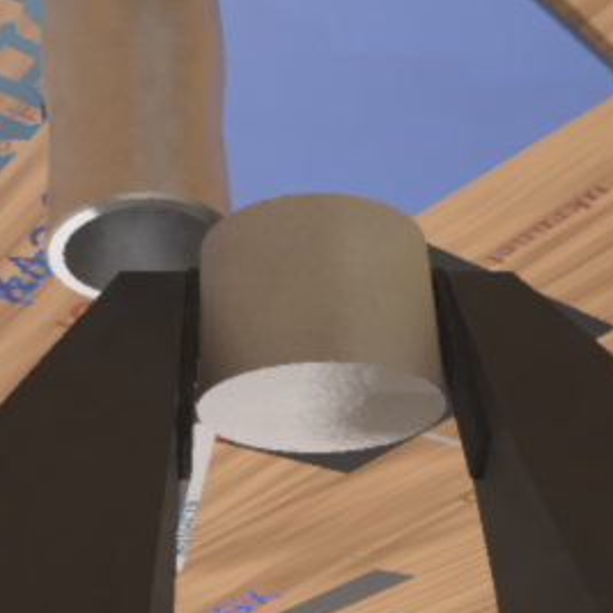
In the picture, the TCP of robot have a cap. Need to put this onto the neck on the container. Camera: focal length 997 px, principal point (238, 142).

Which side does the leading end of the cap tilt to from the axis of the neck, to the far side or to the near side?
Near side
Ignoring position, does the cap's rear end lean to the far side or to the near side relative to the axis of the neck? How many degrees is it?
Far side, 5°
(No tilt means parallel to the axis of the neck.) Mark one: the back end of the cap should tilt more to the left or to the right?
right
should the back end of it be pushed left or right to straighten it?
right
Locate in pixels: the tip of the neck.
(141, 254)
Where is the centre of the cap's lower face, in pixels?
(312, 251)
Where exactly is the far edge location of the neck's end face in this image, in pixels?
(152, 302)
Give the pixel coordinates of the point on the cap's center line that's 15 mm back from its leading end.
(318, 374)
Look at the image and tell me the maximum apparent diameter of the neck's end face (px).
184 px
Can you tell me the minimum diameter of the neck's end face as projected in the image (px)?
105 px
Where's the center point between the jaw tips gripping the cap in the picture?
(314, 287)
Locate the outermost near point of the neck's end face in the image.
(129, 198)
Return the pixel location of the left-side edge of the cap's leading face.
(201, 253)
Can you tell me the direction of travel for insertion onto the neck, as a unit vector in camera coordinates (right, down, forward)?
[-0.10, -0.75, 0.65]
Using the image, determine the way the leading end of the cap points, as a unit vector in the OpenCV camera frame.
[0.00, -0.81, 0.58]
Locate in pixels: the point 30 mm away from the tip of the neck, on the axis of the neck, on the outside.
(152, 510)
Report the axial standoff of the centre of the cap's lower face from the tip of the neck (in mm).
1.8 mm
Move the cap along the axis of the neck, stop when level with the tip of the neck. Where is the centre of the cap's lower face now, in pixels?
(310, 238)
